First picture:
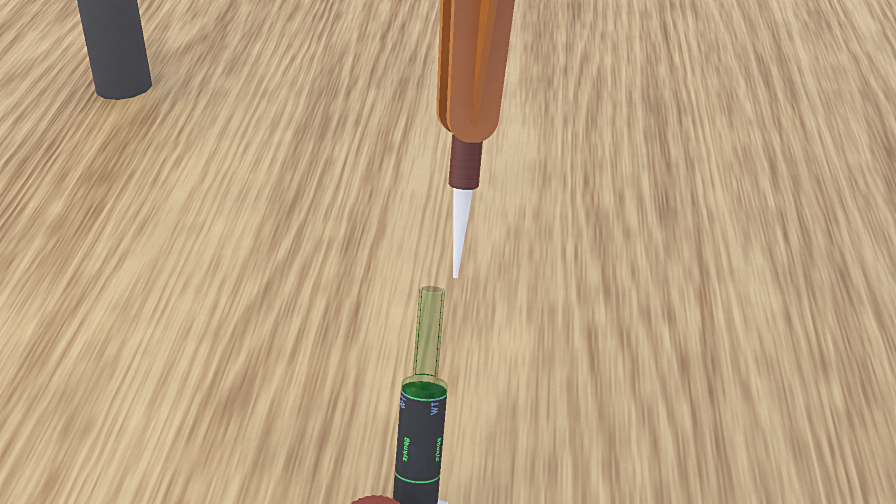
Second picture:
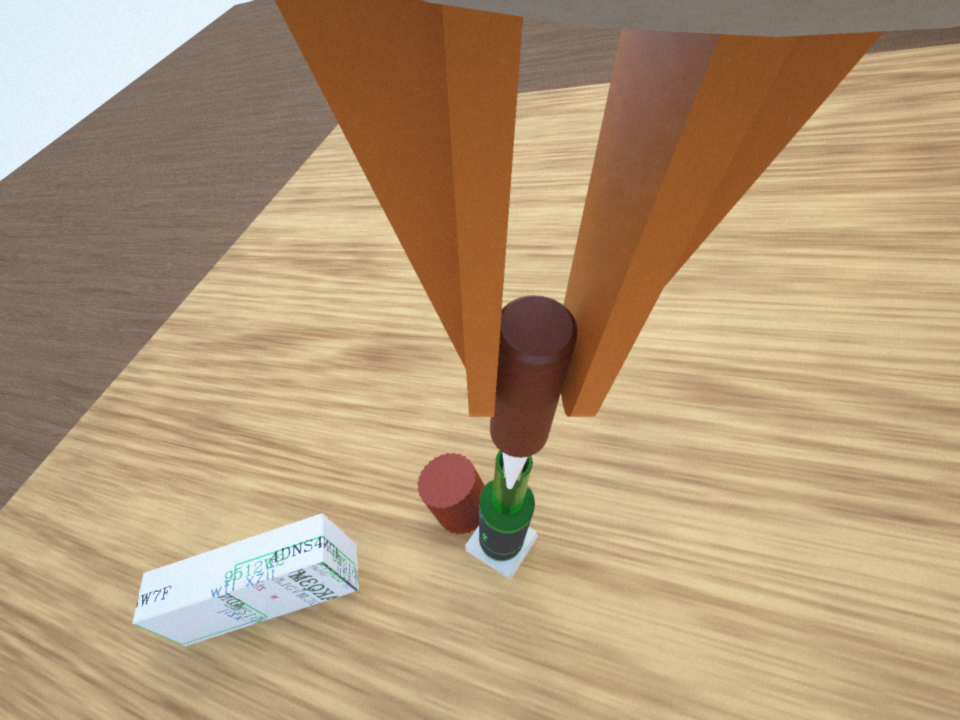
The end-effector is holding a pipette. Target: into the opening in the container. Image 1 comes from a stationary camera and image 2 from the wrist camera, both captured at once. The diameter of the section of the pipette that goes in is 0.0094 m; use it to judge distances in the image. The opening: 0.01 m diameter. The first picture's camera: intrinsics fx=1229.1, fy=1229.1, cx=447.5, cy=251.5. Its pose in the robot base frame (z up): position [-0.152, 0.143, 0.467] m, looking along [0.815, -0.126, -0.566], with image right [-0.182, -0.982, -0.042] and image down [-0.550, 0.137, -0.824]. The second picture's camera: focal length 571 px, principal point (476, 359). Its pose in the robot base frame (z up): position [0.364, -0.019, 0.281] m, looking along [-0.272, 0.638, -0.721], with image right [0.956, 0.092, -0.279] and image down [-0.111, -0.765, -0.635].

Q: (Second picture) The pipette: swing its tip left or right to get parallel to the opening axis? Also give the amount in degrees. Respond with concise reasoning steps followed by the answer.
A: Tip at (509, 485)
50 mm back along its center line: (520, 422)
If it were straight, that would be at (520, 422)
The difference has a component of 0.0 px right
At about 4.21 px/mm, that's 0.0 / 4.21 = 0.0 mm
Its rear end leans asin(0.0 / 50) = 0° that way
Final answer: 0 deg

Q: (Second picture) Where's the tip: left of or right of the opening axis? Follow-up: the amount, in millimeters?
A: 0.1 mm left

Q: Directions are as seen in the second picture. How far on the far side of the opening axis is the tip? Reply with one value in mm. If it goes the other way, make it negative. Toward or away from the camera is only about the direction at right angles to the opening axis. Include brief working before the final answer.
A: The second picture: tip at (509, 485), opening at (514, 461)
The first picture: tip at (455, 277), opening at (432, 289)
Let g be the gap along the axis, d the offset away from the second picture's camera, and s the offset to the right in the second picture
s ≈ -0.1 mm
In the second picture it looks -7.8 mm out along the axis: 0.34 g + 0.94 d = -7.8
In the first picture it looks 6.7 mm out along the axis: 0.95 g - 0.02 d + 0.3 s = 6.7
Solving: g = 6.9 mm, d = -10.8 mm
Final answer: -10.8
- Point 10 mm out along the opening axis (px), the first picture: (433, 269)
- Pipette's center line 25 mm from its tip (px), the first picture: (459, 227)
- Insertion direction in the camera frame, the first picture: [-0.08, 0.96, 0.27]
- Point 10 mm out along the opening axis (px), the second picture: (515, 450)
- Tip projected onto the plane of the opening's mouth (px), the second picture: (508, 492)
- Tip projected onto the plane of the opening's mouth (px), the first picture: (454, 290)

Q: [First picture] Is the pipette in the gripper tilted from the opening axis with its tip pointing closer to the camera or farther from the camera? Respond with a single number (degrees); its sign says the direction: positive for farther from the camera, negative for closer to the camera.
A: 0
